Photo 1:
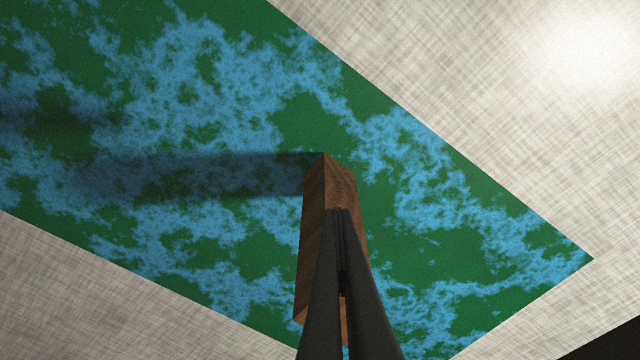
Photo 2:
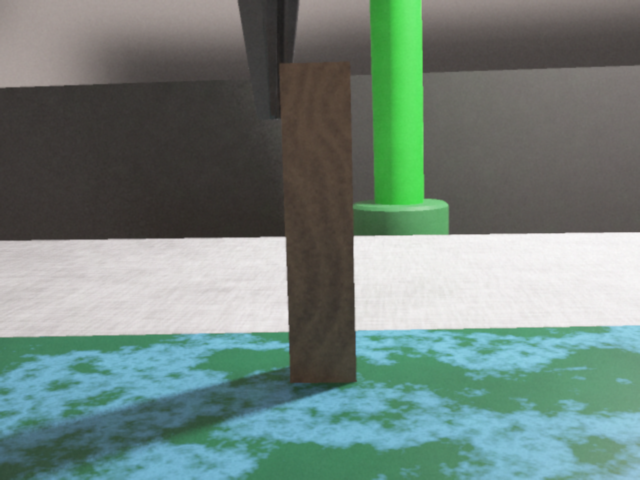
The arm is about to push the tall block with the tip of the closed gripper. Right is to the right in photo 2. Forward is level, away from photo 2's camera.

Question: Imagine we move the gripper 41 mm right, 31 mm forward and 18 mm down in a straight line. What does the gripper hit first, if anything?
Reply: Nothing
